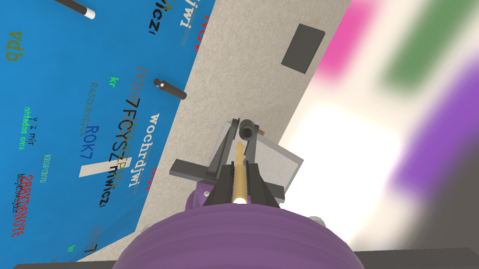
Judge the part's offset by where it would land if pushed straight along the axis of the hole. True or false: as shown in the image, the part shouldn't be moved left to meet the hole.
True
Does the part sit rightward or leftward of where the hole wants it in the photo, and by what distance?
Leftward, 4.5 mm
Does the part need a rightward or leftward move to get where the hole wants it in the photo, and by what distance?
Rightward, 4.5 mm
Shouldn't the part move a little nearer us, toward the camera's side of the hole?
Yes
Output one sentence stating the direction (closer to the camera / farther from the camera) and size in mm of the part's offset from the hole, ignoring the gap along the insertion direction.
The part is 7.1 mm farther from the camera.
